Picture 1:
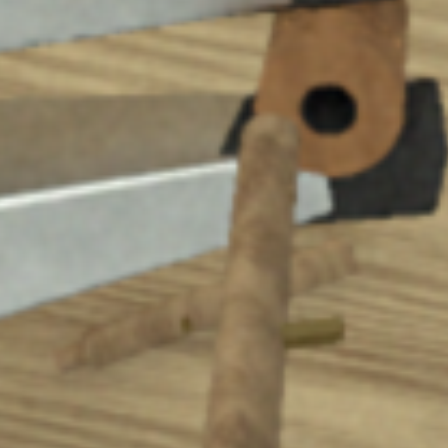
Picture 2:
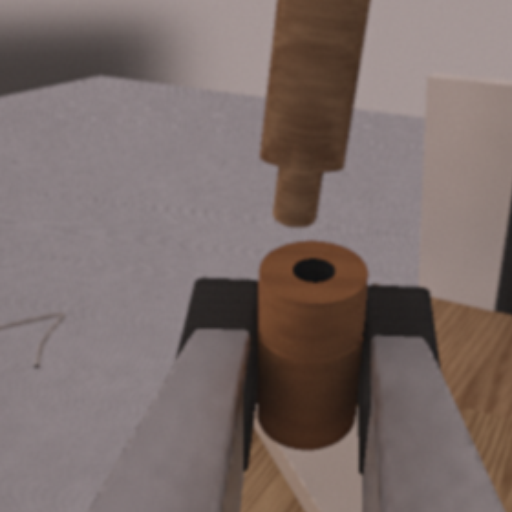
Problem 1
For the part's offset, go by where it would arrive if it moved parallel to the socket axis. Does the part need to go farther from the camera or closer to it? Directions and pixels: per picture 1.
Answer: Farther from the camera, by 1.1 mm.

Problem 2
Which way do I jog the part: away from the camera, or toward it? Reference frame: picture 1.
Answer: away

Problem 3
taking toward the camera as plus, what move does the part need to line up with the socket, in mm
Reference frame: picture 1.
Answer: -1.1 mm

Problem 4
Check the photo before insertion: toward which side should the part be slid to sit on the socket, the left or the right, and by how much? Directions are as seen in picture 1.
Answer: The right, 4.6 mm

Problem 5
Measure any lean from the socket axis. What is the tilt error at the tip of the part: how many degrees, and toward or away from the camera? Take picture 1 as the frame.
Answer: 4° toward the camera

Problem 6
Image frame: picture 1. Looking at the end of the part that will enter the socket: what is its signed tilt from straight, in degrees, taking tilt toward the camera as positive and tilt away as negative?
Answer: 4°

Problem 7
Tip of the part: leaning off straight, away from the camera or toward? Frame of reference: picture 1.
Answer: Toward

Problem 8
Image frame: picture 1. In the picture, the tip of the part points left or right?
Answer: left
